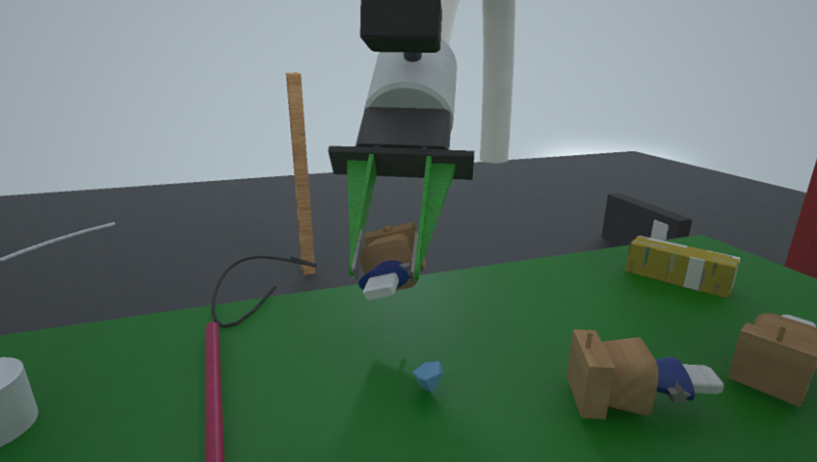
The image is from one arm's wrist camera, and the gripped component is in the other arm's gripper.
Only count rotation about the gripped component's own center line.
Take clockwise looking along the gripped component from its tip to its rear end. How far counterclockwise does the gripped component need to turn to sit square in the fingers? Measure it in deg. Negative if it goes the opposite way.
-16.6

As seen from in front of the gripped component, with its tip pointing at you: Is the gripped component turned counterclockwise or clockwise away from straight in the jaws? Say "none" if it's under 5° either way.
Counterclockwise

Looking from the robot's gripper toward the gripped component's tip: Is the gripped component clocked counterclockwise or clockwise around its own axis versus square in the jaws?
Clockwise

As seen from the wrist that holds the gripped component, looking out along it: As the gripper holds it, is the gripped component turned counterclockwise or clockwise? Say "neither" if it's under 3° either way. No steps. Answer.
Clockwise
